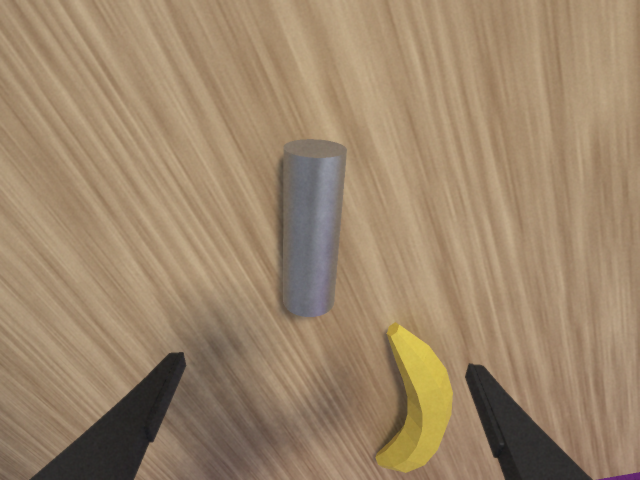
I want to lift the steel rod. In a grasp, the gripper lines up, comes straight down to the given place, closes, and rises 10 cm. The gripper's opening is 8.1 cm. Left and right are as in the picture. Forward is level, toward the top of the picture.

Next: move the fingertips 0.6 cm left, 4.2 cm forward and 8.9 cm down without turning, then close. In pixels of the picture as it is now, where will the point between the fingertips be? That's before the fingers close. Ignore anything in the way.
(315, 136)

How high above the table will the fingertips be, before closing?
1.8 cm

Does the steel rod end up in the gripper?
No
